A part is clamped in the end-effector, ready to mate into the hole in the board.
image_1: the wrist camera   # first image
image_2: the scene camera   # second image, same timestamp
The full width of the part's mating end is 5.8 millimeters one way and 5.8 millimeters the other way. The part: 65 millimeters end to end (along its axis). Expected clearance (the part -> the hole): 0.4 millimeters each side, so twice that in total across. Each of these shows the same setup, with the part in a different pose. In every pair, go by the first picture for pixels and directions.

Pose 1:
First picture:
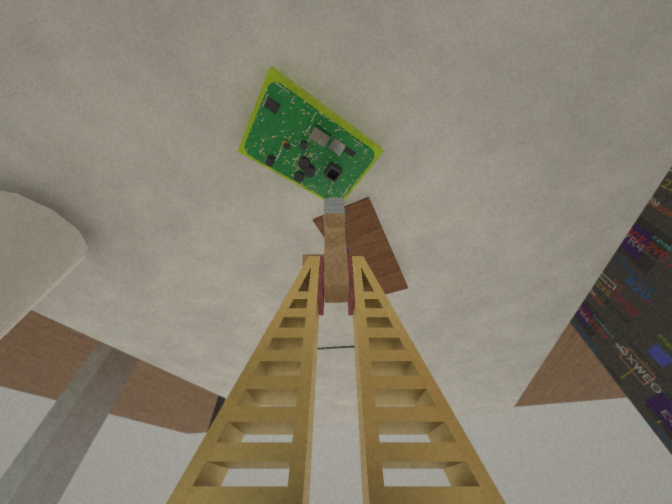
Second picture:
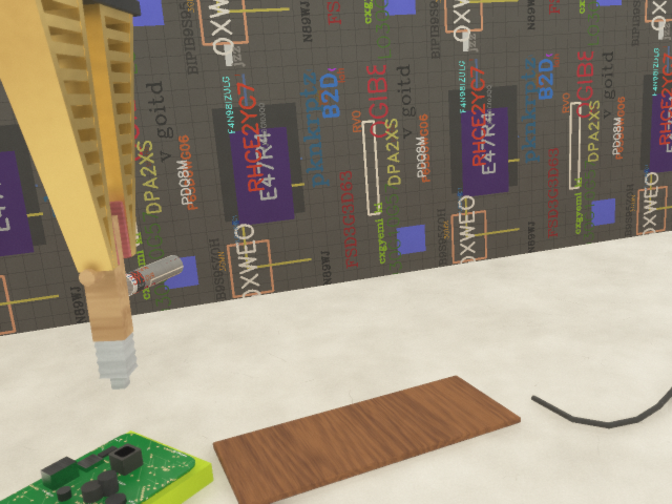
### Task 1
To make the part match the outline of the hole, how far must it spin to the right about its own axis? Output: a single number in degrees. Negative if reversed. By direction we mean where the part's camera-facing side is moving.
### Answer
+34

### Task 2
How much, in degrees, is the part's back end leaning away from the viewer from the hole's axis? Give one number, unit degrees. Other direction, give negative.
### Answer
+1

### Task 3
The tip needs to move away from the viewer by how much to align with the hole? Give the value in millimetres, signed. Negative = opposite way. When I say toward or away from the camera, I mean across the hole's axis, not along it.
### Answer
-2.7

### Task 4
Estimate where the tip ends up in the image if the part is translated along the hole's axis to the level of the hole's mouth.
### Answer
[333, 178]

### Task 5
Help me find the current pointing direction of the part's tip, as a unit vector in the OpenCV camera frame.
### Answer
[-0.02, -0.71, 0.71]

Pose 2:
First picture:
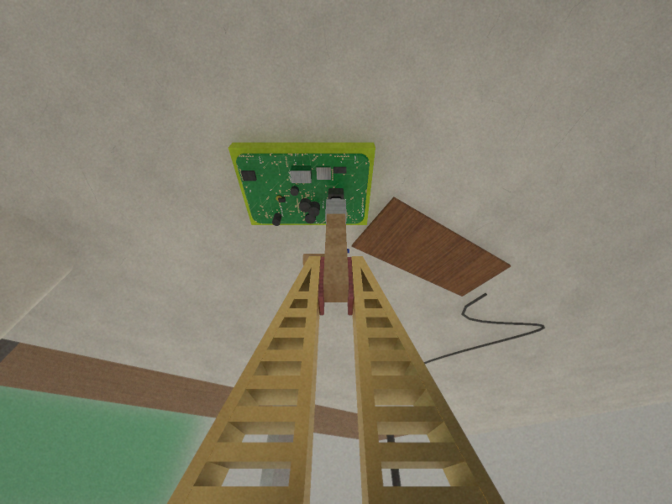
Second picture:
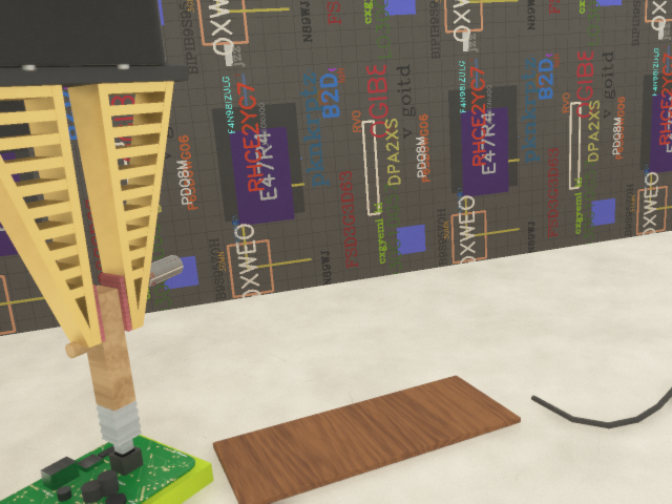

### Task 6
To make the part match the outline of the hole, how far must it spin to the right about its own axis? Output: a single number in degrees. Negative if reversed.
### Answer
0

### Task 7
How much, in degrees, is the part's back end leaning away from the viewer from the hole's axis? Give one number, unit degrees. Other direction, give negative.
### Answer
0

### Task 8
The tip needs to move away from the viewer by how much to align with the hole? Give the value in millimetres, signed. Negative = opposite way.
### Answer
0.0

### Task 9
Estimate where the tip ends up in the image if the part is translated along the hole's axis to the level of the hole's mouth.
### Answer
[336, 201]

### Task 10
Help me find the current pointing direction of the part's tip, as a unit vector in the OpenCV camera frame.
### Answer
[0.00, -0.69, 0.72]

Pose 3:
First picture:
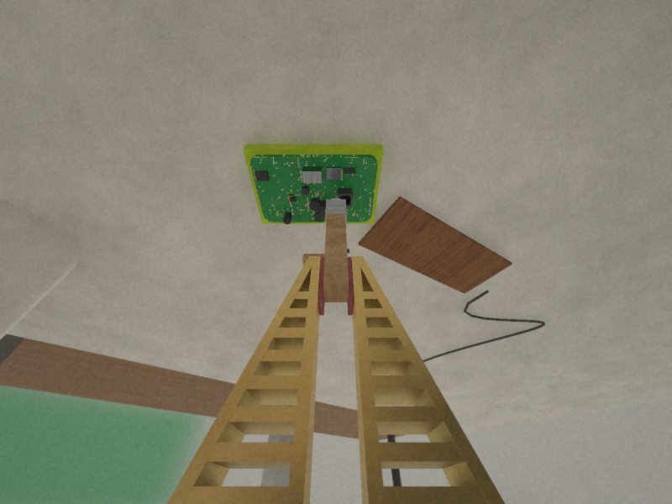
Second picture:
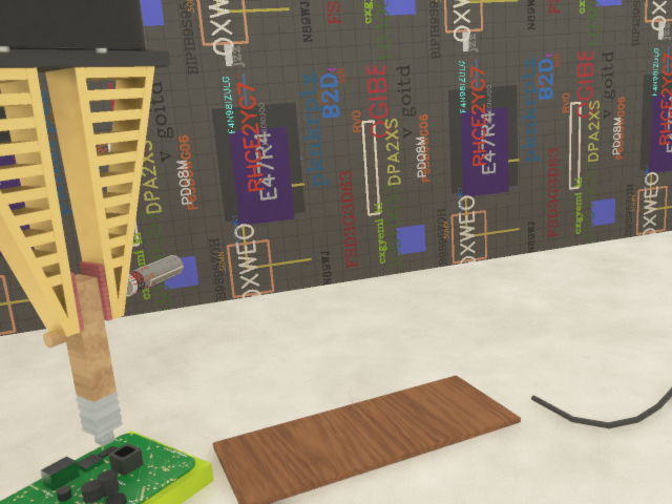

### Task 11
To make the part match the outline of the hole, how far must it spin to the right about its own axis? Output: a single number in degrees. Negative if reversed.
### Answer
0

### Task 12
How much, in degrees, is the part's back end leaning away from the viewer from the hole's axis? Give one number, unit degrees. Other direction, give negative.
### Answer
0

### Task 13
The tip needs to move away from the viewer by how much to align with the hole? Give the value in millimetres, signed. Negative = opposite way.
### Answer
+3.2

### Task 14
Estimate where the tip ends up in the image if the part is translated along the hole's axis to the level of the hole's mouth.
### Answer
[335, 196]

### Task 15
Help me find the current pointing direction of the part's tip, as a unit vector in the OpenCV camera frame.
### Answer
[0.00, -0.69, 0.72]

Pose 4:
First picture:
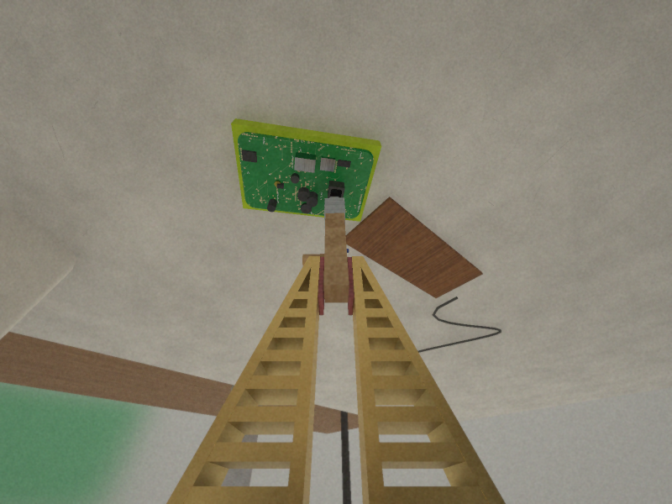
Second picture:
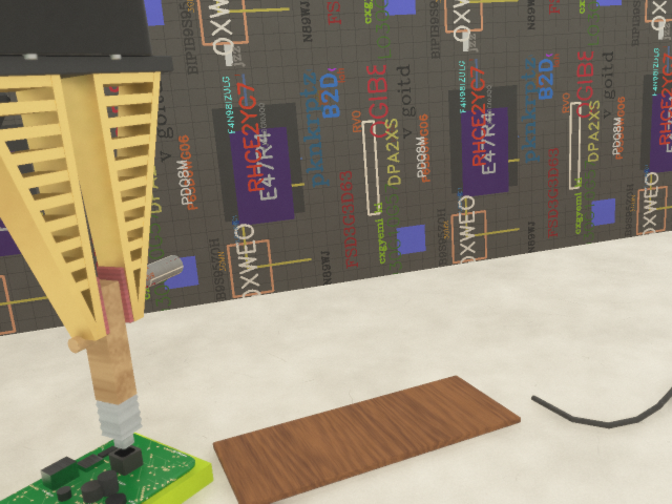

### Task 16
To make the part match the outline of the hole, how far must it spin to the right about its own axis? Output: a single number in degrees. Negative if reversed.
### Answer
+9

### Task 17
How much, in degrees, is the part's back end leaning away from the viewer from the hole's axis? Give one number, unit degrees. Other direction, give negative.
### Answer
0

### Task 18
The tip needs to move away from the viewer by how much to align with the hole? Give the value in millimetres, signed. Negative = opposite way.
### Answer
-1.8

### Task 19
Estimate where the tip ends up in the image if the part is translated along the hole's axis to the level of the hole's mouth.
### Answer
[334, 196]

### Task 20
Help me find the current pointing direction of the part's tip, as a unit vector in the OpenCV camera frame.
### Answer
[-0.02, -0.71, 0.70]

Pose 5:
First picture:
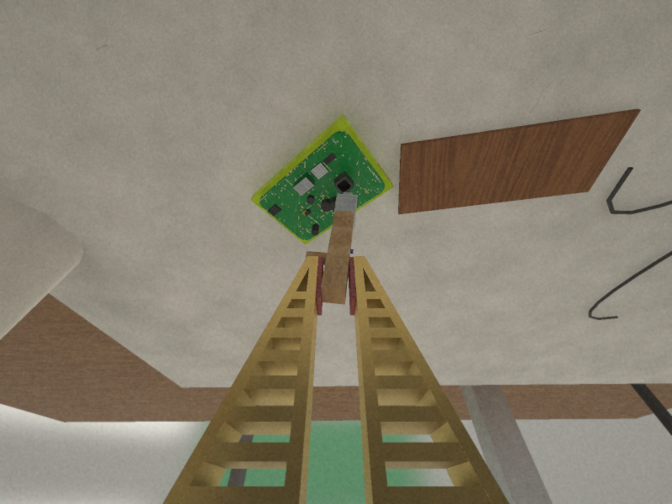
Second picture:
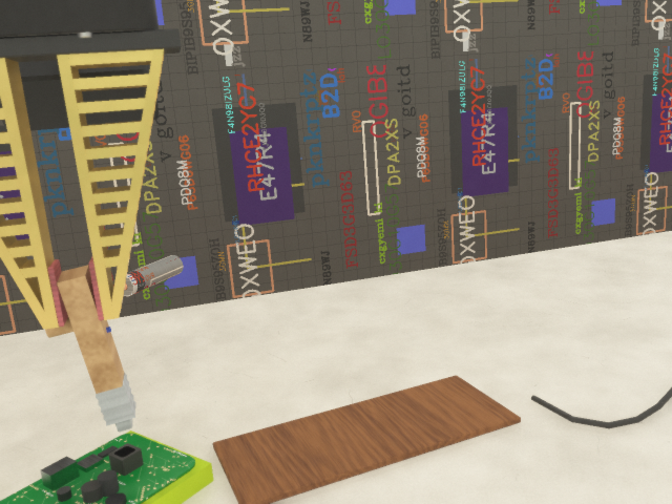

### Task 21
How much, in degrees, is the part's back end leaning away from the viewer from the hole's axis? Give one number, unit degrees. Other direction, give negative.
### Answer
+5

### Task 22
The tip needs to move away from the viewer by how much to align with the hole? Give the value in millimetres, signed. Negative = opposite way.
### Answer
-0.6

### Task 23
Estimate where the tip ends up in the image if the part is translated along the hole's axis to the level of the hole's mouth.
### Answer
[347, 186]

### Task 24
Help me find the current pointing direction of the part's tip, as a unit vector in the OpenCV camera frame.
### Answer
[0.12, -0.75, 0.65]
